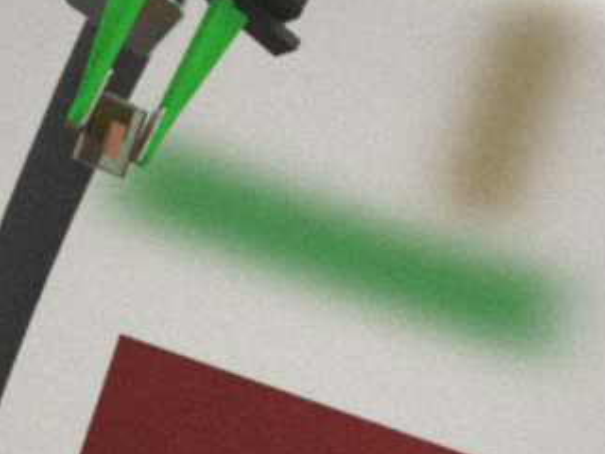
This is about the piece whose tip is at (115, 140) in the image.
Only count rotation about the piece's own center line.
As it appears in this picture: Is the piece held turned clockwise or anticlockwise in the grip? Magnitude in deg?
11 degrees anticlockwise
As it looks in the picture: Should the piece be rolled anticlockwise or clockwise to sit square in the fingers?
clockwise
